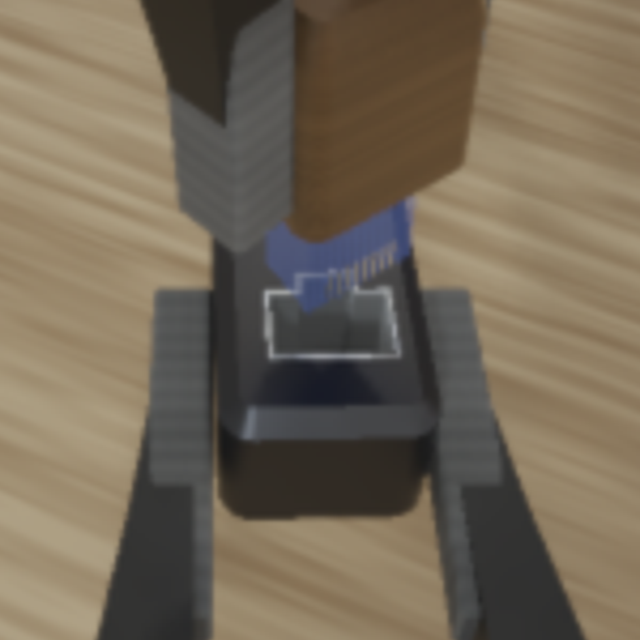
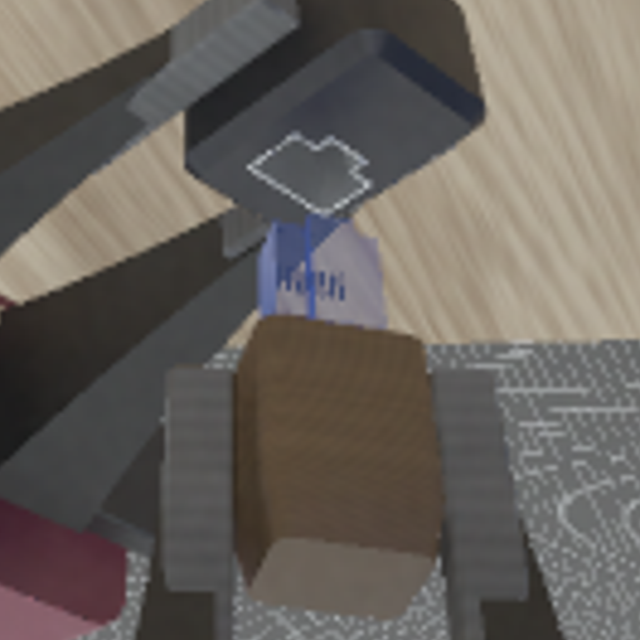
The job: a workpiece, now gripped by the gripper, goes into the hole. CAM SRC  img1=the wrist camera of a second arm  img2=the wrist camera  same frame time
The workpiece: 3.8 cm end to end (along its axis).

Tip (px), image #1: (338, 260)
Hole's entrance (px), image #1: (331, 323)
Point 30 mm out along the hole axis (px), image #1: (355, 116)
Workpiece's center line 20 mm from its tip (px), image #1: (344, 113)
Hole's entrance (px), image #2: (310, 176)
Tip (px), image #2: (317, 247)
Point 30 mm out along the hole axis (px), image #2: (332, 406)
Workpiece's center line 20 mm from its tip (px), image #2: (328, 404)
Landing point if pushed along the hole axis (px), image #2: (310, 175)
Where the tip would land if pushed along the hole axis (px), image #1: (330, 323)

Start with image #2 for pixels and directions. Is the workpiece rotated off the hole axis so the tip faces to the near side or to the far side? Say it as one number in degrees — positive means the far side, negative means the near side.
2

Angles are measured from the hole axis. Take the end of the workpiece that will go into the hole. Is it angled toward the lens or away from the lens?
Away from the lens

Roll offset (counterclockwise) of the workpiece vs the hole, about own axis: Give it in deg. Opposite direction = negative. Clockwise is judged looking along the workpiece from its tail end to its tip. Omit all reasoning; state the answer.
30

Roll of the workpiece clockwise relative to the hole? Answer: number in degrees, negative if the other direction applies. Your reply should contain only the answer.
-30
